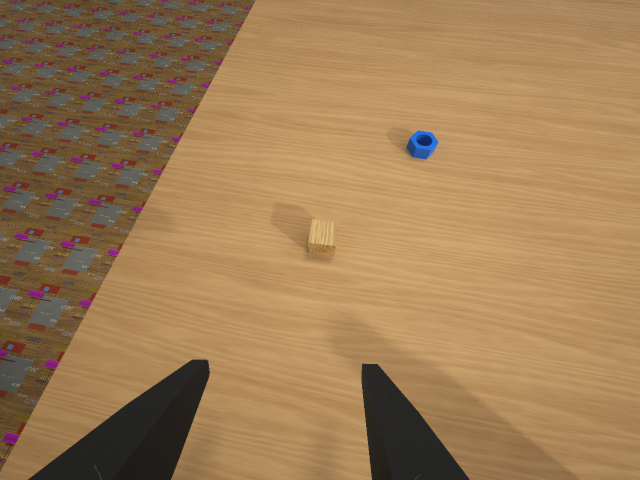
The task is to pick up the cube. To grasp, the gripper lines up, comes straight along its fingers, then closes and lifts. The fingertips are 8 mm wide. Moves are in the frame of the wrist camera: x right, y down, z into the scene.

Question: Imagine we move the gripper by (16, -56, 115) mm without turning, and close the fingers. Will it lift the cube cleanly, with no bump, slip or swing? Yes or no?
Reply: Yes

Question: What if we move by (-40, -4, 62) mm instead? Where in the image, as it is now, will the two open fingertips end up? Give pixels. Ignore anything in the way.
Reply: (186, 318) and (287, 321)

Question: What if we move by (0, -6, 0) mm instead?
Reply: (208, 352) and (361, 356)
